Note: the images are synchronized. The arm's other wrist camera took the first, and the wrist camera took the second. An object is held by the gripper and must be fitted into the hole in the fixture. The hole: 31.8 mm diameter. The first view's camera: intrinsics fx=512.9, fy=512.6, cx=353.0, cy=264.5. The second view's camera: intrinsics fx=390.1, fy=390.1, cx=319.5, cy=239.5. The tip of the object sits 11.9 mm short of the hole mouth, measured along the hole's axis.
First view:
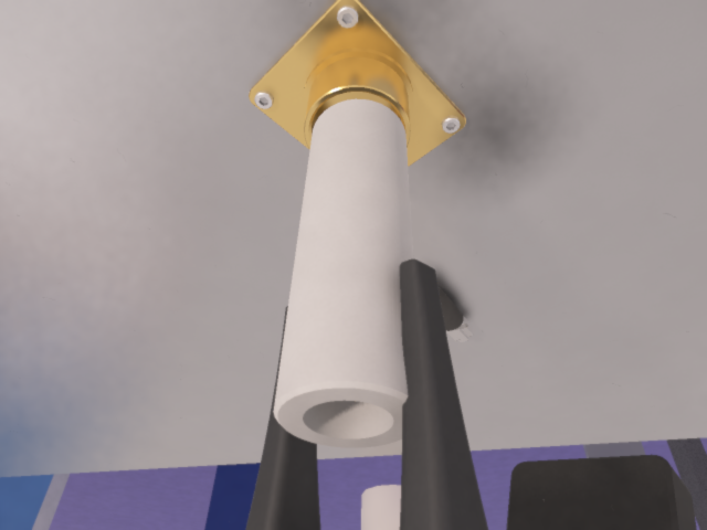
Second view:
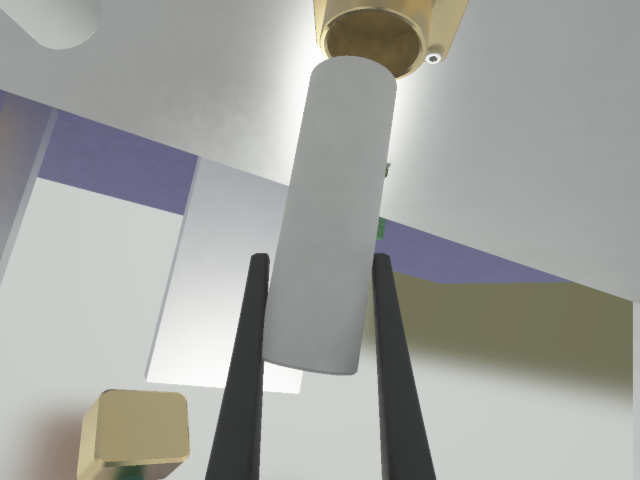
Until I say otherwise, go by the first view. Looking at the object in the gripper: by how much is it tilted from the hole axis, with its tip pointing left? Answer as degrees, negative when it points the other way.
0
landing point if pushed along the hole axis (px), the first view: (359, 120)
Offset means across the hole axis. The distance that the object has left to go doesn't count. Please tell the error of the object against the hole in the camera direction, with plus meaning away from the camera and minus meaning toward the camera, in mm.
-6 mm
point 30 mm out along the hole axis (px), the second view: (359, 129)
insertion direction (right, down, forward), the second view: [0.16, -0.96, 0.21]
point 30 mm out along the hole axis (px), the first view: (354, 192)
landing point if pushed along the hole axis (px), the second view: (358, 56)
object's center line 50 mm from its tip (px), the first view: (354, 257)
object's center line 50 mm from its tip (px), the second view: (330, 223)
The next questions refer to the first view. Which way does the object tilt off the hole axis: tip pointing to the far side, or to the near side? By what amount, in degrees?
0°
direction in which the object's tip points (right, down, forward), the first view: [0.03, -0.76, 0.65]
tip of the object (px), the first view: (358, 141)
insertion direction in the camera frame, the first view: [0.03, -0.76, 0.65]
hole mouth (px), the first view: (357, 134)
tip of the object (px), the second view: (353, 85)
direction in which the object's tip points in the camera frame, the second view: [0.16, -0.96, 0.21]
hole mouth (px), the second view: (372, 50)
